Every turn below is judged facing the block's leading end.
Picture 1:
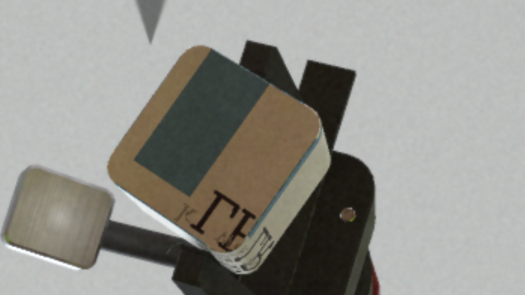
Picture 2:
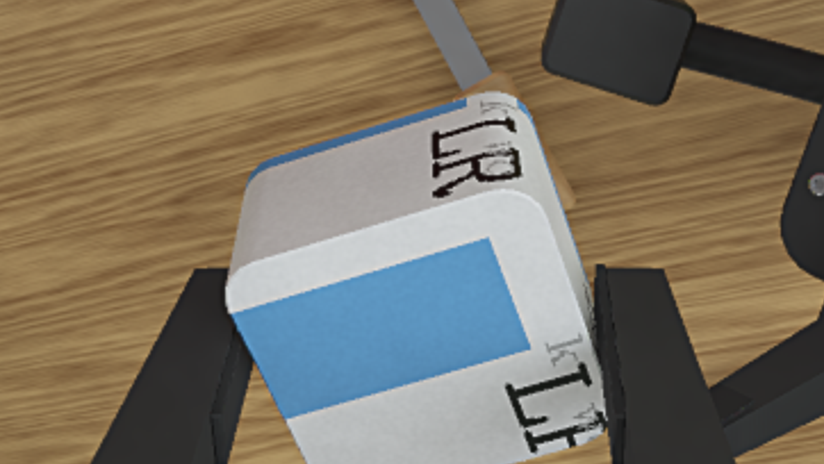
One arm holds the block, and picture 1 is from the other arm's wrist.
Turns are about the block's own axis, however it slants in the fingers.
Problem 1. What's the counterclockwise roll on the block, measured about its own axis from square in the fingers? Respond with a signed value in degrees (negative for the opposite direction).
-18
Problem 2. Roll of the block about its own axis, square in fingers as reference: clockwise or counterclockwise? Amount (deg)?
clockwise, 18°
